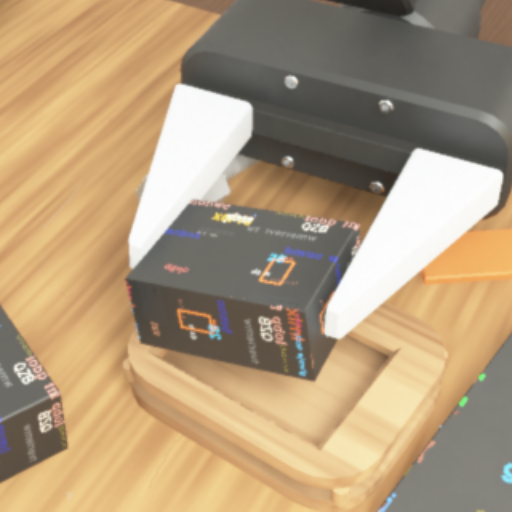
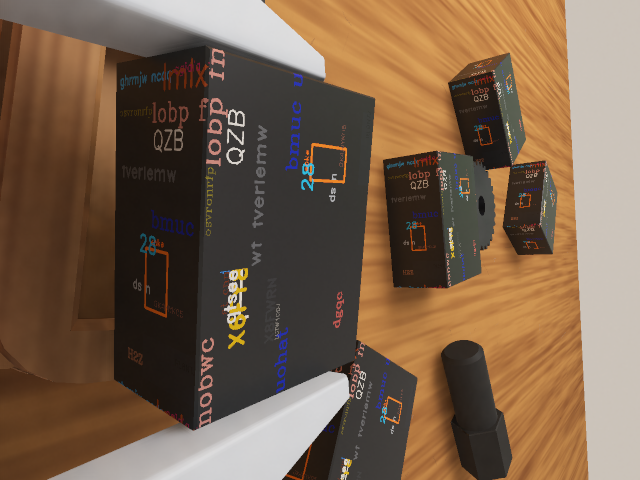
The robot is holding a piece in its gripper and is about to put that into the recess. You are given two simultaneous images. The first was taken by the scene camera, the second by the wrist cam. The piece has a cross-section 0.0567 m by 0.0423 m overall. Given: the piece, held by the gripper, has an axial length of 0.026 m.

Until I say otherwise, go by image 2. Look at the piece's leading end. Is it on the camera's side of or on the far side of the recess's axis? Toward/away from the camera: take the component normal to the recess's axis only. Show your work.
Image 2: leading end at (210, 224), recess at (192, 189)
Image 1: leading end at (254, 317), recess at (275, 349)
Let g be the gap along the axis, d the offset away from image 2's camera, and s the offset downward in image 2
s ≈ 8.0 mm
In image 2 it looks 2.2 mm out along the axis: 0.62 g + 0.78 d - 0.04 s = 2.2
In image 1 it looks 9.2 mm out along the axis: 0.67 g - 0.71 d + 0.2 s = 9.2
Solving: g = 8.0 mm, d = -3.1 mm
Answer: Camera's side

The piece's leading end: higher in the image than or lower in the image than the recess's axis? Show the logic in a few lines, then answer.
Leading end at (210, 224), recess at (192, 189)
Gap along the axis ≈ 8.0 mm
Pushed straight in, it lands at (187, 226)
Its miss has a component of 35.6 px down in the image
Scale that way ≈ 4.47 px/mm
Offset = 35.6 / 4.47 = 8.0 mm
Answer: Lower

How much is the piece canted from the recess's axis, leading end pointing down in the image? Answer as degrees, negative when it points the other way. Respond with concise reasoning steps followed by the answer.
Leading end at (210, 224)
20 mm back along its center line: (276, 236)
If it were straight, that would be at (280, 217)
The difference has a component of 18.2 px down in the image
At about 5.34 px/mm, that's 18.2 / 5.34 = 3.4 mm
Its tail end leans asin(3.4 / 20) = 10° that way, so its leading end points up in the image
Answer: -10

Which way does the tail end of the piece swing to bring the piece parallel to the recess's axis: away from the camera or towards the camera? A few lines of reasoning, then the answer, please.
Leading end at (210, 224)
20 mm back along its center line: (276, 236)
If it were straight, that would be at (280, 217)
The difference has a component of 4.6 px towards the camera
At about 3.62 px/mm, that's 4.6 / 3.62 = 1.3 mm
Its tail end leans asin(1.3 / 20) = 4° that way, so its leading end points away from the camera
Answer: Away

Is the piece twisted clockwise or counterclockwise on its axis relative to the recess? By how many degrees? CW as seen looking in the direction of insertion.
Counterclockwise, 11°

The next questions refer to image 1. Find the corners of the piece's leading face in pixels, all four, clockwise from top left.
(203, 262), (365, 290), (314, 383), (140, 344)

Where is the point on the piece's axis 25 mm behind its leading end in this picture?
(243, 251)

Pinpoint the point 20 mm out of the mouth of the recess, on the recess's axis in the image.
(277, 302)

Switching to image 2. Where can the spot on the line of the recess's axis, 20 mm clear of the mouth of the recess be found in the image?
(254, 178)

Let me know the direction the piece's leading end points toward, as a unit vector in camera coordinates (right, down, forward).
[-0.77, -0.13, 0.63]

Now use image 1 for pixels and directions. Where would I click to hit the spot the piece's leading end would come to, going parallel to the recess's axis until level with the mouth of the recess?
(254, 335)

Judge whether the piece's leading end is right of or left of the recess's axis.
Left

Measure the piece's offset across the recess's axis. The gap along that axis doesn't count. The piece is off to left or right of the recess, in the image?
Left

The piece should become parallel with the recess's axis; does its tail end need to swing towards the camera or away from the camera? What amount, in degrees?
Towards, 6°

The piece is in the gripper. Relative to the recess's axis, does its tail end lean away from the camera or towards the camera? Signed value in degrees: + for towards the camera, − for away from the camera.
-6
